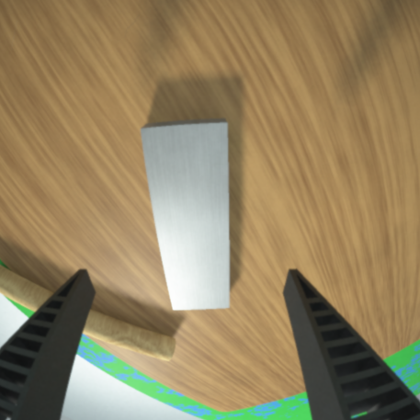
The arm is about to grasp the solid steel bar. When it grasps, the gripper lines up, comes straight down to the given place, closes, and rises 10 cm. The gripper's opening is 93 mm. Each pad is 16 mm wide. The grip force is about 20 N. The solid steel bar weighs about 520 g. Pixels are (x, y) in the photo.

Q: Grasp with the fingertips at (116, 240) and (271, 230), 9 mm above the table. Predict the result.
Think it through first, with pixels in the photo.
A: Way in: clear.
The fingers overlap it by 4 mm from their tips.
Width at the pads: 40 mm
Once gripped, the pads press on it head-on.
Weight: about 520 g
Center of mass: (193, 232), 1 mm horizontally from the middle of where it's gripped
The pads can hold that.
Answer: It's held firmly, and lifts cleanly.
